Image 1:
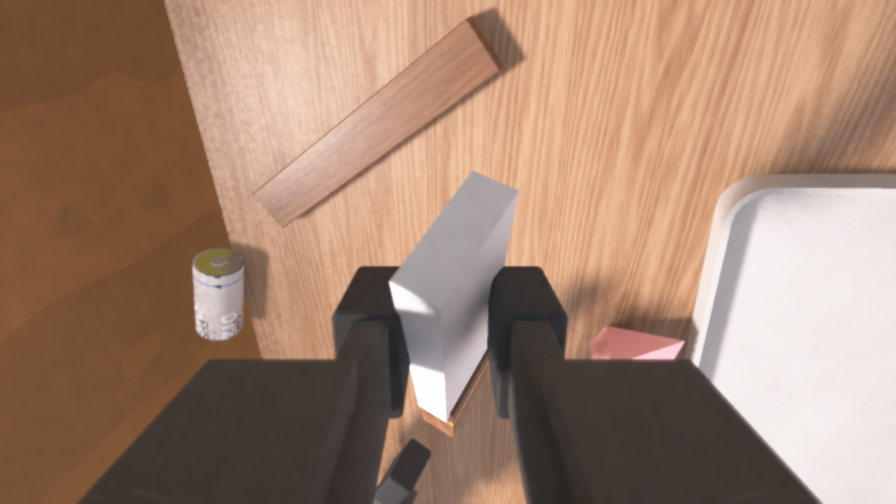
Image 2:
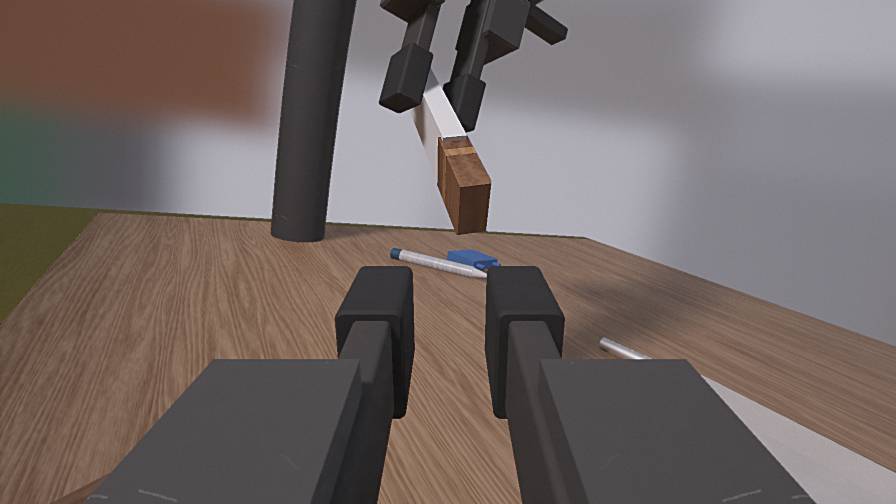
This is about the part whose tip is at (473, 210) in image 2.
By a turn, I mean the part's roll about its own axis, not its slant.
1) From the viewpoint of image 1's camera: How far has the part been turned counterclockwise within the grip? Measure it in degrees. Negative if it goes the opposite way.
-31
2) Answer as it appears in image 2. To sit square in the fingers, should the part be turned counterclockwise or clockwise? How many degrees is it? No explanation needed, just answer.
clockwise, 31 degrees
